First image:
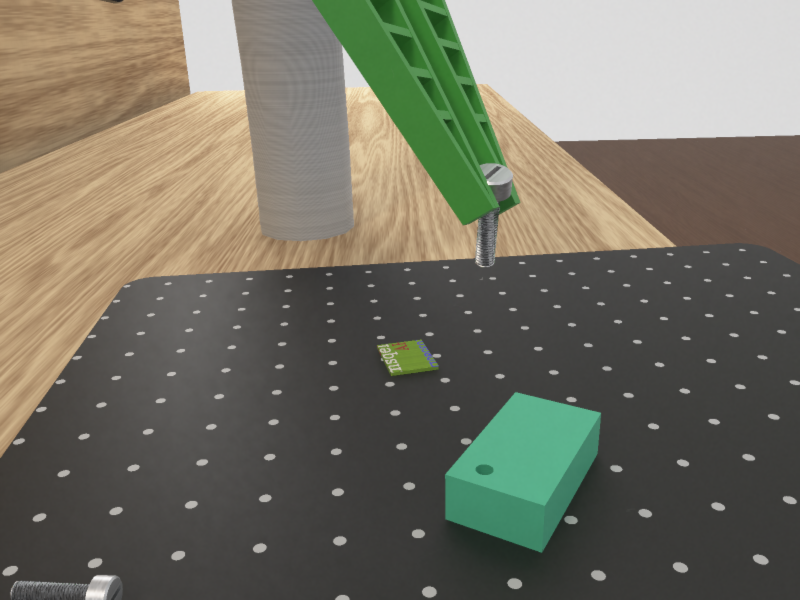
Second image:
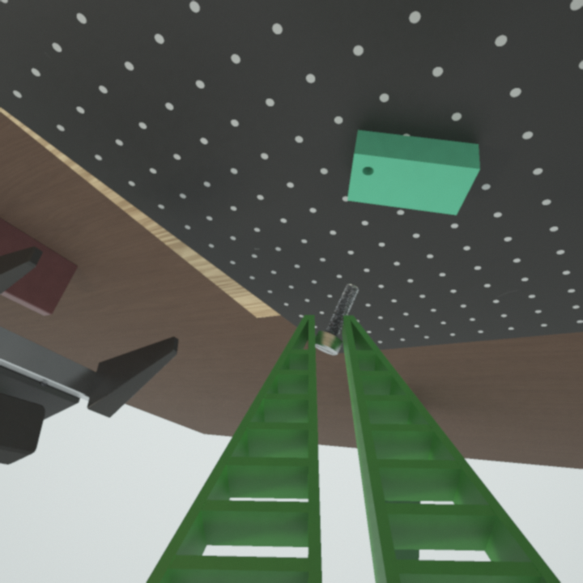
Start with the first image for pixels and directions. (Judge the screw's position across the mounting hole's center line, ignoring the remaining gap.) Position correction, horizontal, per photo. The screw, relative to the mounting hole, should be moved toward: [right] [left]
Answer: Right

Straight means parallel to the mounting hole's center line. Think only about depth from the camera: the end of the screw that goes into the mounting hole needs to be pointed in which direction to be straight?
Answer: Toward the camera

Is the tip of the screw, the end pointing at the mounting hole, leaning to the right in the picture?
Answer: No
